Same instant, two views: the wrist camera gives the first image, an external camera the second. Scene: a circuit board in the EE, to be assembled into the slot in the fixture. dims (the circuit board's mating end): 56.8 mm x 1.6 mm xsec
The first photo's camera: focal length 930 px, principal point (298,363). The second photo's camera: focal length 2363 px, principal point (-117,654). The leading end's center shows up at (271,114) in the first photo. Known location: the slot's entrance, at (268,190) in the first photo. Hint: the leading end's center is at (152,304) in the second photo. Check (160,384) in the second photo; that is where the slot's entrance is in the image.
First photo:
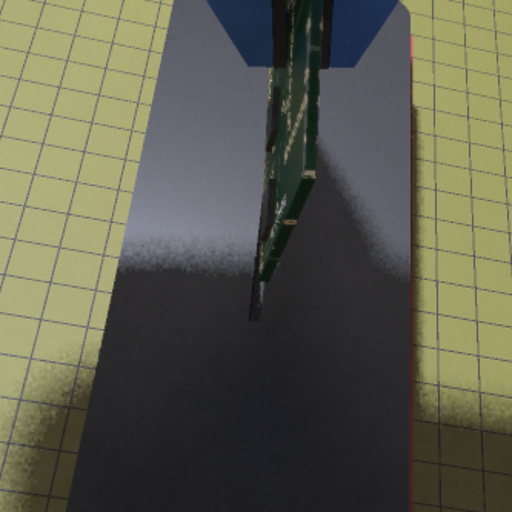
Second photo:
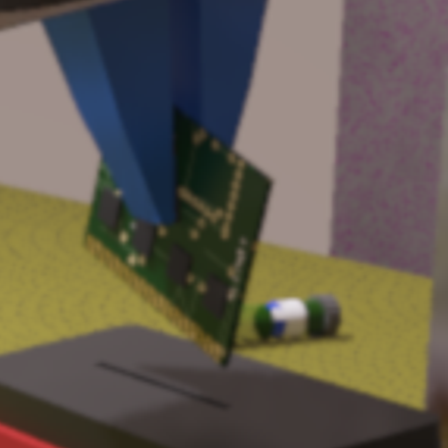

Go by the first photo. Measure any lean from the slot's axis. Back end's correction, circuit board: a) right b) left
b
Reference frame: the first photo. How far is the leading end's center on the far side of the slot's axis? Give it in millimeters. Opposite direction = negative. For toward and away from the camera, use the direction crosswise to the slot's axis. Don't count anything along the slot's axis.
0
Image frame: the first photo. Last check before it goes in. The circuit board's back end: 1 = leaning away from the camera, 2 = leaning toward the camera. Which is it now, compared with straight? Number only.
2
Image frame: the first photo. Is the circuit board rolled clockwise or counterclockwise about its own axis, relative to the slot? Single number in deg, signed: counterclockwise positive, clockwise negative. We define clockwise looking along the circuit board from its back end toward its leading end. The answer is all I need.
3.6
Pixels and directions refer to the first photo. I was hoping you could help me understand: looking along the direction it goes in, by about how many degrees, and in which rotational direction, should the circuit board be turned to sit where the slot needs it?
3.6° clockwise
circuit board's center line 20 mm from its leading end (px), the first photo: (289,51)
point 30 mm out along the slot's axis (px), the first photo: (274,55)
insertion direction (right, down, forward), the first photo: [-0.06, 0.52, 0.85]
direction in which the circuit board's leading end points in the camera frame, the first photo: [-0.15, 0.19, 0.97]
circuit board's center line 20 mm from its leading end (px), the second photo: (170,222)
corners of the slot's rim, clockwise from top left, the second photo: (95,364), (102,362), (231,406), (223,408)
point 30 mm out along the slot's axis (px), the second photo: (147,252)
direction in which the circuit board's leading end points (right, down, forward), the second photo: [-0.13, 0.80, 0.59]
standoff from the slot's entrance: 18 mm
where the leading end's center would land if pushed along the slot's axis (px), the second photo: (160,384)
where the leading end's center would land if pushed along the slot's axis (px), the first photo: (268,190)
